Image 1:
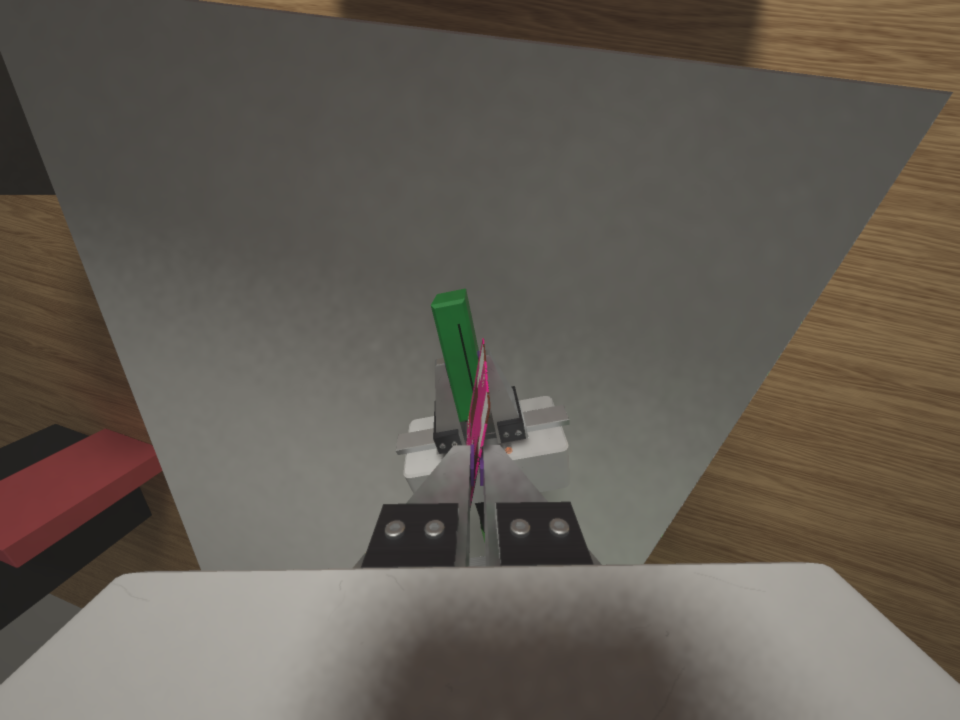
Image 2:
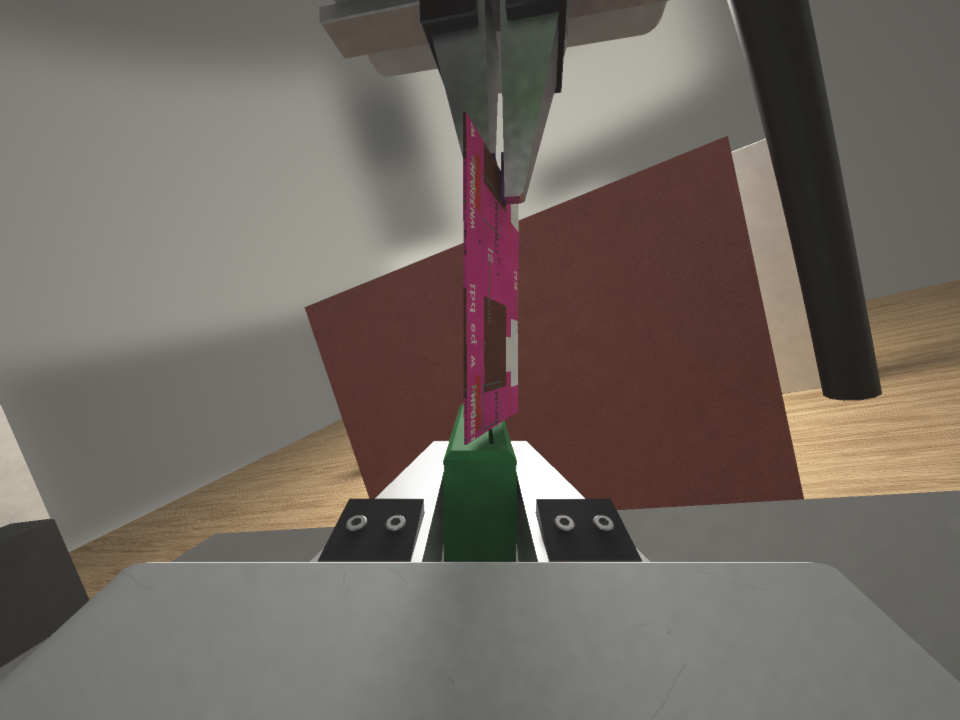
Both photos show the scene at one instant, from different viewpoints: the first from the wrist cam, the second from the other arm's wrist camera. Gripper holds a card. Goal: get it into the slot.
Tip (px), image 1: (475,382)
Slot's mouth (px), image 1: (468,368)
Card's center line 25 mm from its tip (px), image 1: (475,400)
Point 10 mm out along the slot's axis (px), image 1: (468,375)
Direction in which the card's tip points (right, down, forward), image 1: [-0.01, -0.32, 0.95]
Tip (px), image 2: (496,424)
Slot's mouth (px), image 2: (489,421)
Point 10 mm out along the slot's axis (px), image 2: (489,394)
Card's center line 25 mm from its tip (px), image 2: (496,350)
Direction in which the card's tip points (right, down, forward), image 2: [0.00, 1.00, 0.02]
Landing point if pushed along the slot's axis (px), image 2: (496,427)
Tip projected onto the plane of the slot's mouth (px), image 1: (475,381)
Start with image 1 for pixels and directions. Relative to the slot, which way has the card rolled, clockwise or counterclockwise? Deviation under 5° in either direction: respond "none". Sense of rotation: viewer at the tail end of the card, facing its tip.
Clockwise
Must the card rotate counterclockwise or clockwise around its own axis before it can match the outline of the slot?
Counterclockwise
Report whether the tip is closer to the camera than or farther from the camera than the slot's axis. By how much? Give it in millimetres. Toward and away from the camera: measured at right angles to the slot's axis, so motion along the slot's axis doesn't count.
8 mm farther
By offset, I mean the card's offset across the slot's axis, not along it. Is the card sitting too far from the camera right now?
Yes
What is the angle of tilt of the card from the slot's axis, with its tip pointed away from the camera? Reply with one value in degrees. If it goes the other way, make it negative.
2
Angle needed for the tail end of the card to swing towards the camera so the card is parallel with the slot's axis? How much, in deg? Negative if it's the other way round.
-2
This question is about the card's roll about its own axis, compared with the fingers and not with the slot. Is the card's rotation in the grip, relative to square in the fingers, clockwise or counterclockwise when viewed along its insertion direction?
Clockwise
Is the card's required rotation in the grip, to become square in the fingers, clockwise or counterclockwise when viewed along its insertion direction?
Counterclockwise
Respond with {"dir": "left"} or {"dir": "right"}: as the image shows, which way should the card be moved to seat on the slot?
{"dir": "left"}
